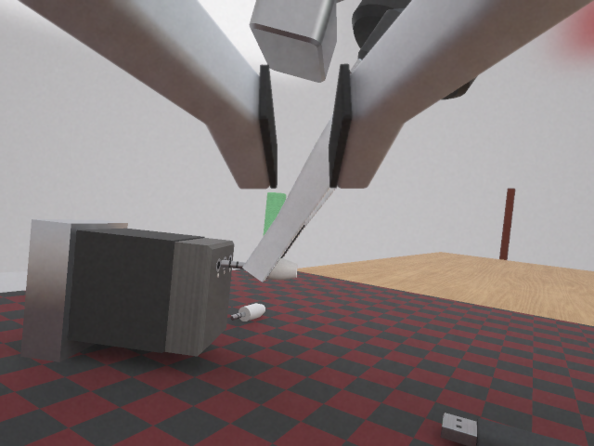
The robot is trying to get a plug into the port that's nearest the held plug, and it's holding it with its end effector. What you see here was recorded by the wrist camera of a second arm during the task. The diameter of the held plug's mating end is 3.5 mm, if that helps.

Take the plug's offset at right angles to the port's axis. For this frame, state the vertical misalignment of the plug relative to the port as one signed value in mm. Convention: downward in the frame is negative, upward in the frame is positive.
+1 mm
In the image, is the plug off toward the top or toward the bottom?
Top
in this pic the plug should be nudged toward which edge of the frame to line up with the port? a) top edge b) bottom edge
b
